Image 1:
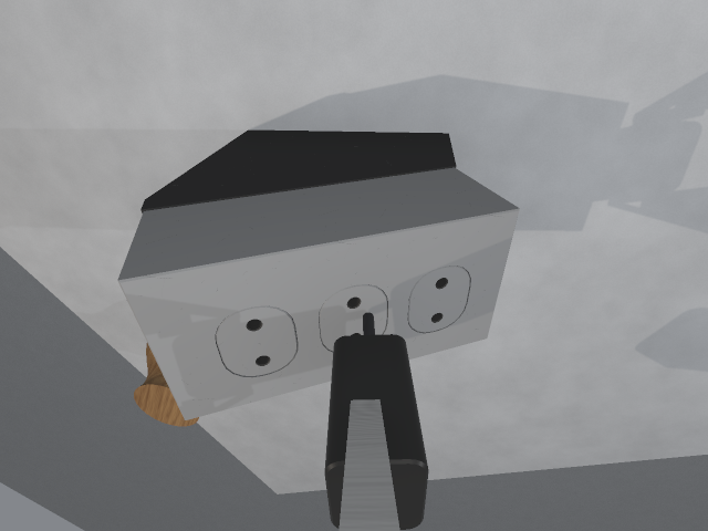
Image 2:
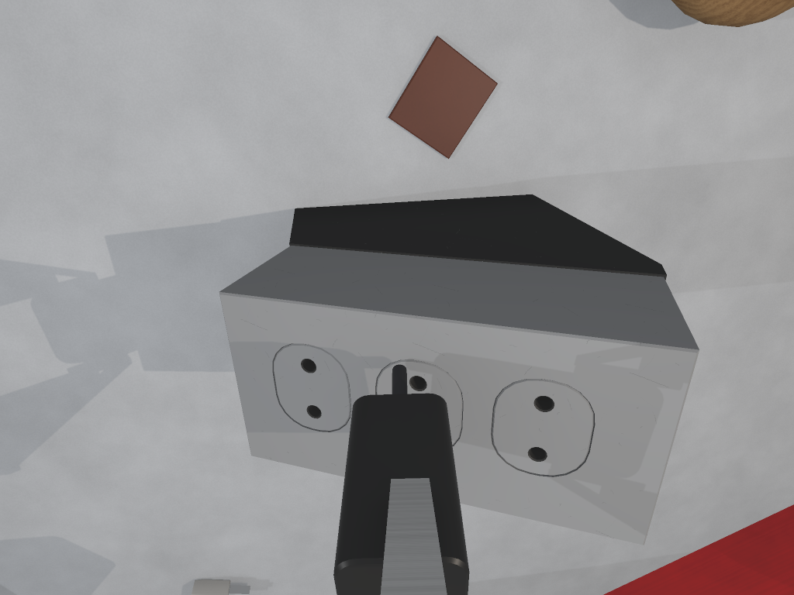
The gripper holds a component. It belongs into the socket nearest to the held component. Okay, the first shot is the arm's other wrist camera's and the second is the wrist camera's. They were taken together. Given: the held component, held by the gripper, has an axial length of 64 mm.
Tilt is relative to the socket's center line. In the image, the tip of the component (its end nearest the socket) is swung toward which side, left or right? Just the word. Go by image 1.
right
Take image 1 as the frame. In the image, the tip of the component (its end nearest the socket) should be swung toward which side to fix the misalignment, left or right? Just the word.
left
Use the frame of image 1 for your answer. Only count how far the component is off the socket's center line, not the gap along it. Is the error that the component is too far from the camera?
Yes
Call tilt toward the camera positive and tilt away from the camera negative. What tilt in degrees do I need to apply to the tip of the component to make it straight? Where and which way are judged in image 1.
+10°
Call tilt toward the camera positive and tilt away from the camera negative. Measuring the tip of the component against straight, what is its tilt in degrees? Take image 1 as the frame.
-10°
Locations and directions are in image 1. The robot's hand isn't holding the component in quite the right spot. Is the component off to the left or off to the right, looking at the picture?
It's off to the right.
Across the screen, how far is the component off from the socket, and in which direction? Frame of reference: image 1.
3 mm to the right
